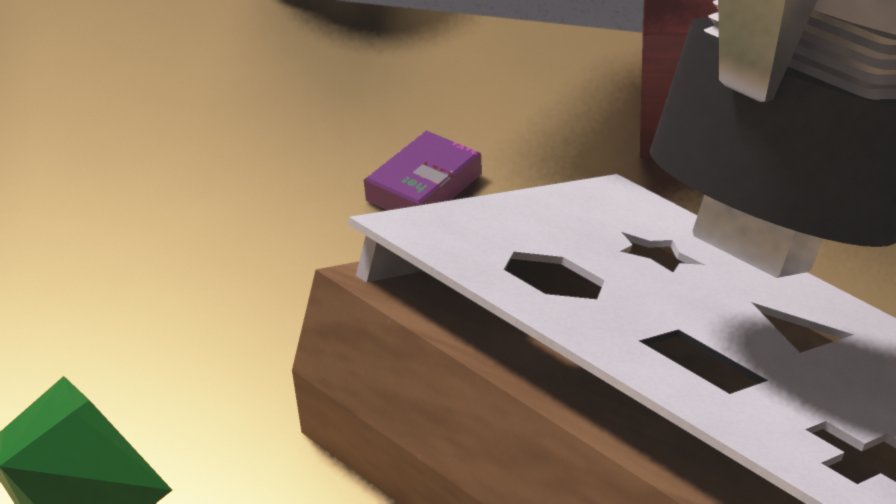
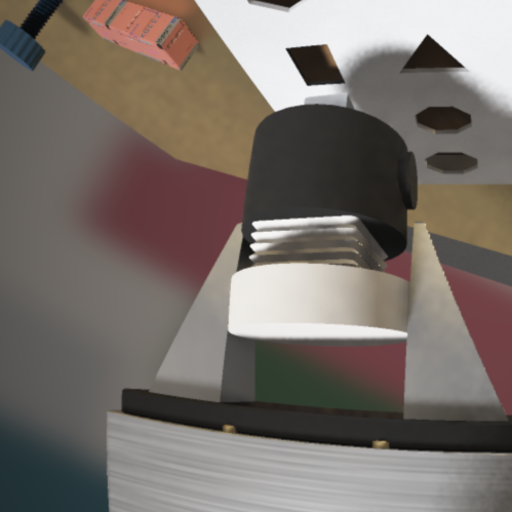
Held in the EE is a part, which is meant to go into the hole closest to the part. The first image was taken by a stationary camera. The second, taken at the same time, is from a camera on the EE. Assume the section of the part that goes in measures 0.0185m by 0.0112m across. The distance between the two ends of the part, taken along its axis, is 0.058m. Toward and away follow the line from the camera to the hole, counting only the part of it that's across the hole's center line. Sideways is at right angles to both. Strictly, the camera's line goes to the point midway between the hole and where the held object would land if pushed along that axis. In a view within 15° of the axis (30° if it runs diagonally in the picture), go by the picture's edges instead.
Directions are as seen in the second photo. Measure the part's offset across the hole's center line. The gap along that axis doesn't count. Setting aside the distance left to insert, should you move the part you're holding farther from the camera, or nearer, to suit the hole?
Farther
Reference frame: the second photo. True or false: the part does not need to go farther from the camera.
False
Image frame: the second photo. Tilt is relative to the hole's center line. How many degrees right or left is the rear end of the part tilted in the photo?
2° right.
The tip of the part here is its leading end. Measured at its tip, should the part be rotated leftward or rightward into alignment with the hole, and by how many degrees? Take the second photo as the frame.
Rightward, 2°
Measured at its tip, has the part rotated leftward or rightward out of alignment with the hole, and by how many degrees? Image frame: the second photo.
Leftward, 2°
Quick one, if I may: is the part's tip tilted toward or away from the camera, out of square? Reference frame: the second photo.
Away
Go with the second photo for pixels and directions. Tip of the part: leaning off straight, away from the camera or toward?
Away
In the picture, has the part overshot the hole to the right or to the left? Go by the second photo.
It has overshot to the right.
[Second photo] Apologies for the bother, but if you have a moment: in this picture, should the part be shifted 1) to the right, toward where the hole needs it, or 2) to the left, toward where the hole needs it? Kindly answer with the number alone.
2
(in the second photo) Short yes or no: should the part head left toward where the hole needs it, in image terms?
Yes
